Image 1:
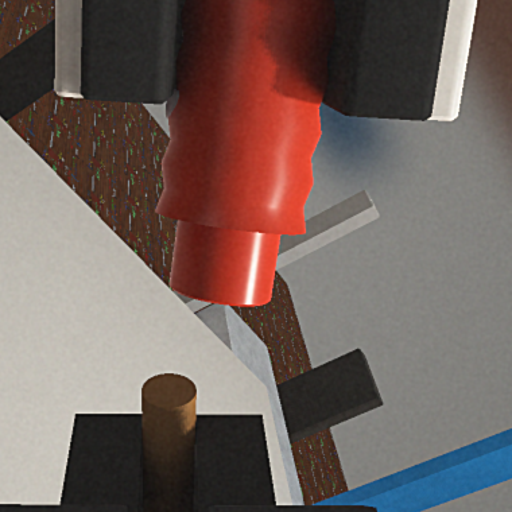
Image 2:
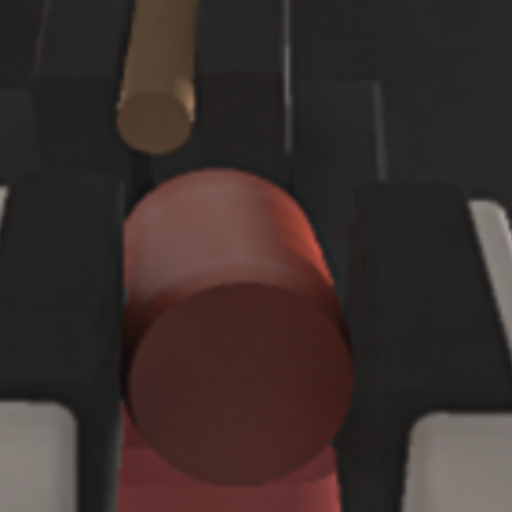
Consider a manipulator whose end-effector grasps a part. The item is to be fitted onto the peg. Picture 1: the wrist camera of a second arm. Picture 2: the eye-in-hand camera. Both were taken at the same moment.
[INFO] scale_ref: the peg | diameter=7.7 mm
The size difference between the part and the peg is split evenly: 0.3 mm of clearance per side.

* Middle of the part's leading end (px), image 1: (219, 293)
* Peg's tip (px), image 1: (169, 389)
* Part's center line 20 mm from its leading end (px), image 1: (242, 134)
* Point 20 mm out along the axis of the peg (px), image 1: (169, 261)
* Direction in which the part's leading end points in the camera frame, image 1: [-0.13, 0.98, 0.12]
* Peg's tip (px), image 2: (154, 122)
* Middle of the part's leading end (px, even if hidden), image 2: (209, 235)
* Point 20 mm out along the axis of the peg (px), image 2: (140, 235)
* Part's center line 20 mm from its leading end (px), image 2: (225, 310)
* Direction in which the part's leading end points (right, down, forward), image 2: [-0.07, -0.30, 0.95]
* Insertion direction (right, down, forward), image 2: [0.04, -0.57, 0.82]
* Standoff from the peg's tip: 16.8 mm
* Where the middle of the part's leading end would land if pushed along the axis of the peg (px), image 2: (215, 140)
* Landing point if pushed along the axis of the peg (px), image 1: (214, 401)

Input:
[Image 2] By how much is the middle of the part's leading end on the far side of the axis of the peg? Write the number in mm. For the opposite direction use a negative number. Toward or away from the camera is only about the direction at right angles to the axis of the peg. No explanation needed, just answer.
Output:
1.5

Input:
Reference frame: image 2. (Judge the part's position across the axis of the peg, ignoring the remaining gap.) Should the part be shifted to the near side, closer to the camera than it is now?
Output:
Yes

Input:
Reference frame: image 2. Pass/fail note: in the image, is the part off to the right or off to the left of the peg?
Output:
Off to the right

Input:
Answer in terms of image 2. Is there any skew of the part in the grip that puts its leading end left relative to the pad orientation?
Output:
Yes

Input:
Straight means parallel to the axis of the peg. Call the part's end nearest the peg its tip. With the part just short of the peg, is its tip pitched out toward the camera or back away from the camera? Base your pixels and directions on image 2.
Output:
Back away from the camera

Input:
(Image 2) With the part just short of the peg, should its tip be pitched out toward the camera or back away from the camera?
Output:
Out toward the camera

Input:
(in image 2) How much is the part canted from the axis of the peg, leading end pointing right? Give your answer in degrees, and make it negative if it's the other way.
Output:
-4.7

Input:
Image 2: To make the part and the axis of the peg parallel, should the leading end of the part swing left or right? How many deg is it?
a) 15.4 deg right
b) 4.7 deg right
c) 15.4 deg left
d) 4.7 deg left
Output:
b
